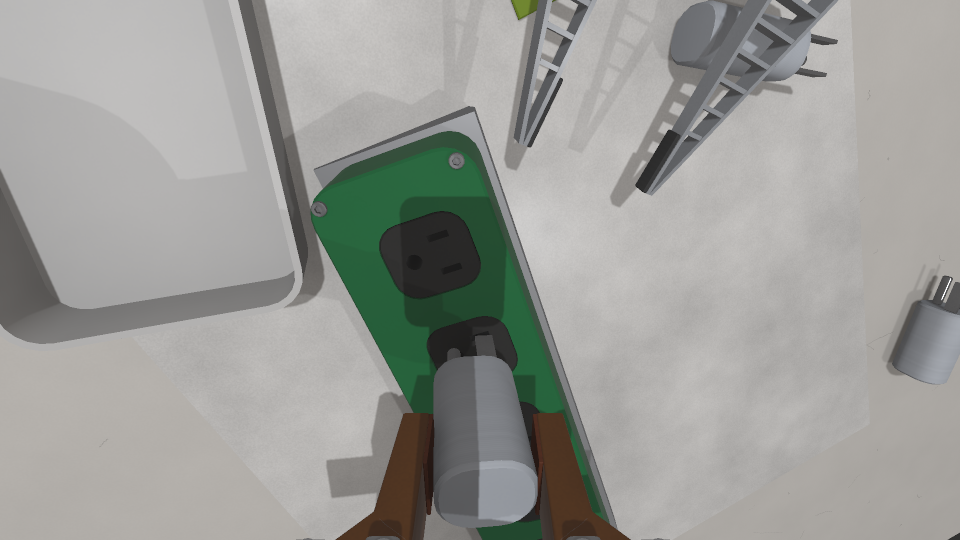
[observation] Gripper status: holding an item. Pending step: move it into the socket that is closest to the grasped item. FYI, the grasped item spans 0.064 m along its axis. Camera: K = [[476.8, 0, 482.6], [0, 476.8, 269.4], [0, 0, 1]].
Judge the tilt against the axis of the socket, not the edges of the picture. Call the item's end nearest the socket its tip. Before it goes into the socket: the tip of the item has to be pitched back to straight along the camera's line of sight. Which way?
Toward the lens
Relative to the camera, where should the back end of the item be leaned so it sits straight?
Away from the camera
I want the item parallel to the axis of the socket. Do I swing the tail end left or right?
Left
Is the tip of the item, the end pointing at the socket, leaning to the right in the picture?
No
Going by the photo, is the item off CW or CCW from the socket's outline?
It's off 19.3° CW.
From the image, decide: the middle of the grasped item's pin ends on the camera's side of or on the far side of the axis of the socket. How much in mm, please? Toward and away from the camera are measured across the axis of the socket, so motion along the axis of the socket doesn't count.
Camera's side, 1 mm
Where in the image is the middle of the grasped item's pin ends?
(469,351)
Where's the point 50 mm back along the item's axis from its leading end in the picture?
(482,455)
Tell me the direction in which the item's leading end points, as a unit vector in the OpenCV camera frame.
[-0.09, -0.41, 0.91]
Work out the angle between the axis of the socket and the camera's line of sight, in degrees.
36.1°
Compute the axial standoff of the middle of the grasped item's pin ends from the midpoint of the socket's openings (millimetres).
1 mm
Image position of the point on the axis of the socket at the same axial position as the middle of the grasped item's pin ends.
(472,355)
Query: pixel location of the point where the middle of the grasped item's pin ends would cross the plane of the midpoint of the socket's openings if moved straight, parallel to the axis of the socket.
(469,350)
